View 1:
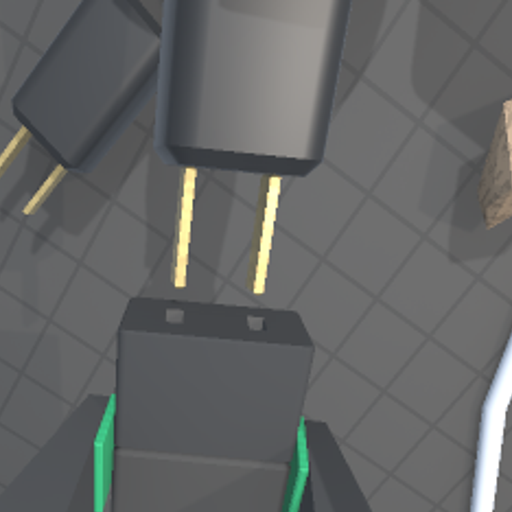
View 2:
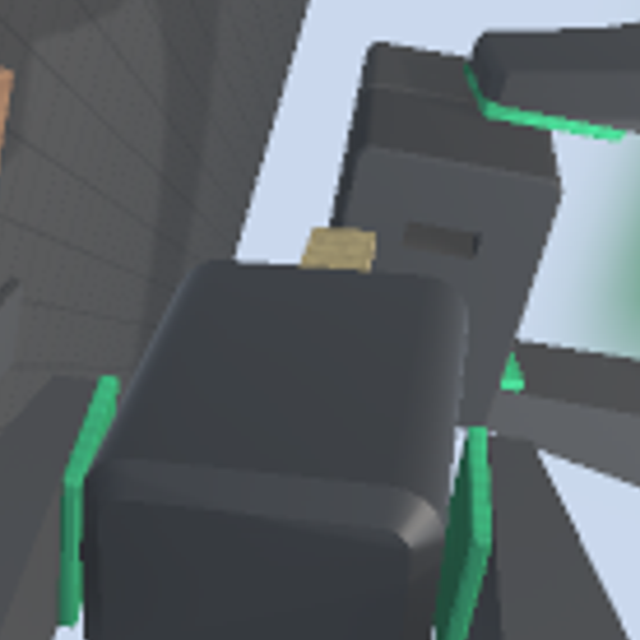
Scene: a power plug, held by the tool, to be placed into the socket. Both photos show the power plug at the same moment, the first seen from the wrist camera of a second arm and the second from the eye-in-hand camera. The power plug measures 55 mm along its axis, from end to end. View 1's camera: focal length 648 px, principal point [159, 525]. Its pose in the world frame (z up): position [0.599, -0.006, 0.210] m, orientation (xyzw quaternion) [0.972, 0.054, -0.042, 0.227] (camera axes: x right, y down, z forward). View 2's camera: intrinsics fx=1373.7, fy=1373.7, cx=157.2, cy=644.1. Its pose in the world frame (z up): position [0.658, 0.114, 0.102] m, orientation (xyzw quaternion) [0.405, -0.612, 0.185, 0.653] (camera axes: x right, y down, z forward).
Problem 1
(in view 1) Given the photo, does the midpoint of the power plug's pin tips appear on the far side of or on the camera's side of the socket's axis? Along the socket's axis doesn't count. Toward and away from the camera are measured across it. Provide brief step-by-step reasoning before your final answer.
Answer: View 1: tip at [215, 289], socket at [215, 319]
View 2: tip at [339, 296], socket at [425, 298]
Let g be the gap along the axis, d the offset away from view 1's camera, and s the offset to the right in view 1
s ≈ -0.6 mm
In view 1 it looks 4.7 mm out along the axis: 0.97 g + 0.25 d = 4.7
In view 2 it looks -8.5 mm across the axis (right is positive): -0.96 d + 0.29 s = -8.5
Solving: g = 2.6 mm, d = 8.7 mm
Answer: far side
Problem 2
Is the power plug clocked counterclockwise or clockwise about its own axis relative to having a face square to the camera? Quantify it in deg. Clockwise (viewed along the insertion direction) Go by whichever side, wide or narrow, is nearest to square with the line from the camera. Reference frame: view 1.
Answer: counterclockwise, 11°
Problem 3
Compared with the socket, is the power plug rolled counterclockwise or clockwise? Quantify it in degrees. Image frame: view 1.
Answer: counterclockwise, 8°
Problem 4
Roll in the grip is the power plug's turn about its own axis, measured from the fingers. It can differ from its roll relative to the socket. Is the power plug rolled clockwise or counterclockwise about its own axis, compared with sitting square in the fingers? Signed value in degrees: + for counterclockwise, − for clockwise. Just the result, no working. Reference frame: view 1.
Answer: 5
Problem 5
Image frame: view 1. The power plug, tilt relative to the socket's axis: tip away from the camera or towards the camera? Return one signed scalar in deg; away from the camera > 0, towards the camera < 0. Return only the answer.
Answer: -4
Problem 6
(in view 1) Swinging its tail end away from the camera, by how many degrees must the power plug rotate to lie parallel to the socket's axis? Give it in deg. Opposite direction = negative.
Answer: -4
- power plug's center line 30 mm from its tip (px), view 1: [242, 65]
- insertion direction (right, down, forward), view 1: [-0.07, 0.84, 0.54]
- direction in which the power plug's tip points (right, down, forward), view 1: [-0.09, 0.87, 0.48]
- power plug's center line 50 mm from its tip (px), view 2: [260, 578]
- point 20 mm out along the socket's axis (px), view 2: [424, 395]
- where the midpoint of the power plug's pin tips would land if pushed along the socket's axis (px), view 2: [341, 284]
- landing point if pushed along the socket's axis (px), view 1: [213, 305]
